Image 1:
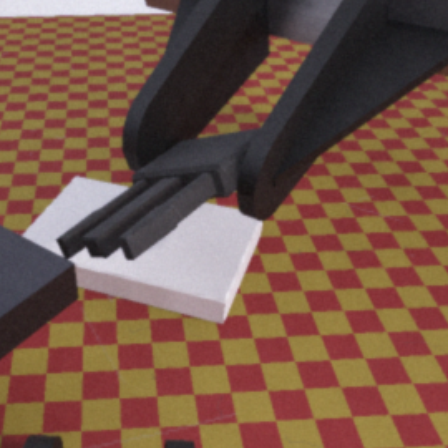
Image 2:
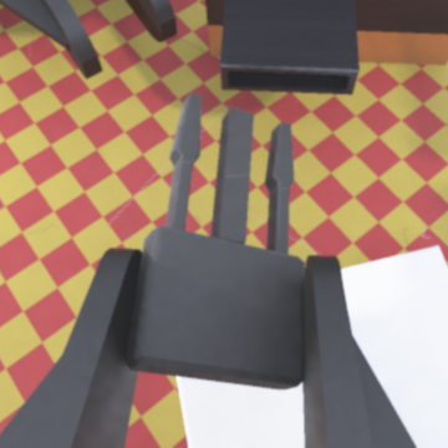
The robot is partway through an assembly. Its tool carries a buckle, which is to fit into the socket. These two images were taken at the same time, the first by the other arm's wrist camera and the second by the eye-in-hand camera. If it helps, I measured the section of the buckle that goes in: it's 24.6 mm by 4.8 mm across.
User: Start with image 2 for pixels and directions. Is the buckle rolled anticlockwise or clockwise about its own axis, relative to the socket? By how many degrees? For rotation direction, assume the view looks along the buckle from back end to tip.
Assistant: Clockwise, 24.7°
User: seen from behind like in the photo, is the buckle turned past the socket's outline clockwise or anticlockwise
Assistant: clockwise
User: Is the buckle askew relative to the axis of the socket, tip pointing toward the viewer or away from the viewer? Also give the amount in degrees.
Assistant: Away, 1.8°
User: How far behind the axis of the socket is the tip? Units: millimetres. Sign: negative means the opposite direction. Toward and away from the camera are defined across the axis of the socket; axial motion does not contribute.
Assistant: 0
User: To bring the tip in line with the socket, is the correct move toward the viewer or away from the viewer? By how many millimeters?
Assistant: 0 mm
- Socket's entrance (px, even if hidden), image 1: (25, 252)
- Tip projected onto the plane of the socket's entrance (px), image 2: (240, 79)
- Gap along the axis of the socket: 9 mm
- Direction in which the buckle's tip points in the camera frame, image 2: [0.05, -0.85, 0.52]
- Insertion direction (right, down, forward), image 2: [0.04, -0.87, 0.49]
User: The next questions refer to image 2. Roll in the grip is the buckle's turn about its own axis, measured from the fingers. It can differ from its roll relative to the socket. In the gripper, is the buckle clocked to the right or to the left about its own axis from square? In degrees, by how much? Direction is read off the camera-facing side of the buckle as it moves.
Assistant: Right, 24.7°
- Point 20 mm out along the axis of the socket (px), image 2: (287, 165)
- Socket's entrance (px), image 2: (288, 81)
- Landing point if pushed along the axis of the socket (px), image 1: (62, 271)
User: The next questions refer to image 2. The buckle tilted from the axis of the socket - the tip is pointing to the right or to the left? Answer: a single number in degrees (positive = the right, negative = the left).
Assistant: 0.6
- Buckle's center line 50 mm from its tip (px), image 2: (216, 377)
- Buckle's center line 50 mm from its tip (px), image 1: (226, 148)
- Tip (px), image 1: (92, 249)
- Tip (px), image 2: (238, 115)
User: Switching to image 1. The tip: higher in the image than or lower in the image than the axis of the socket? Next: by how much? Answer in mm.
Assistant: Lower, 7 mm
